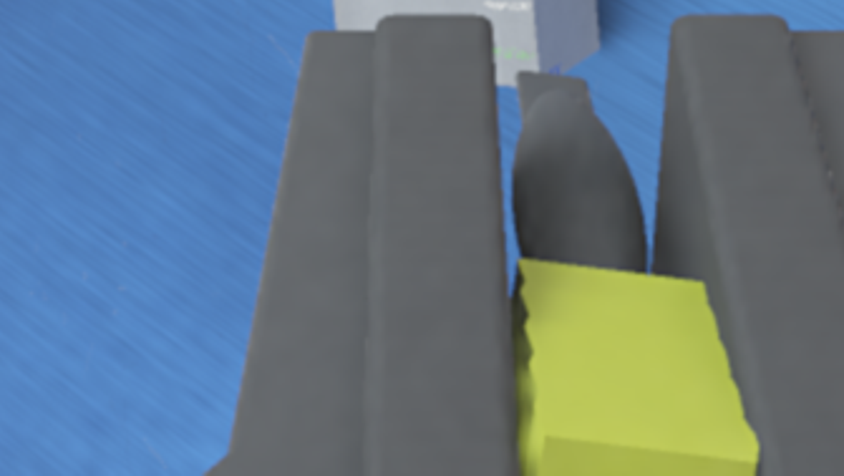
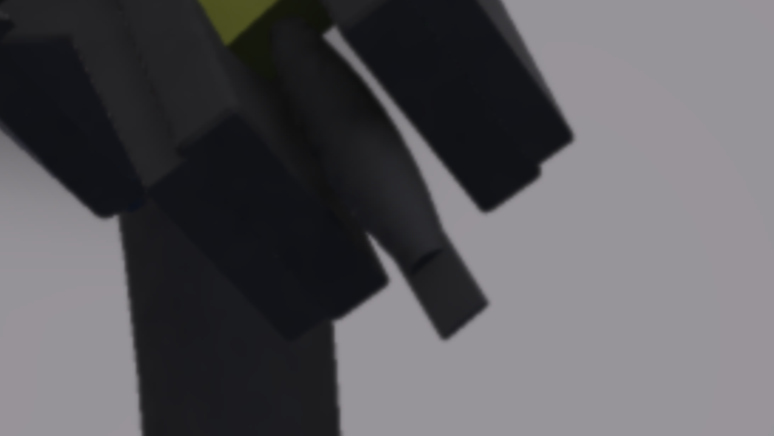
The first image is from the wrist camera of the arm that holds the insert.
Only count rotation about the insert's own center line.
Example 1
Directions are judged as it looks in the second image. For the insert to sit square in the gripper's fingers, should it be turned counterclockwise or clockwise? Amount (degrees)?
Clockwise, 8 degrees
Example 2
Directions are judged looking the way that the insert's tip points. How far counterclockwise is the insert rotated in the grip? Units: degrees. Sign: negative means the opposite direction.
-8
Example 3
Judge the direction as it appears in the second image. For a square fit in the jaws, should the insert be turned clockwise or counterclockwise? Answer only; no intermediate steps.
Clockwise
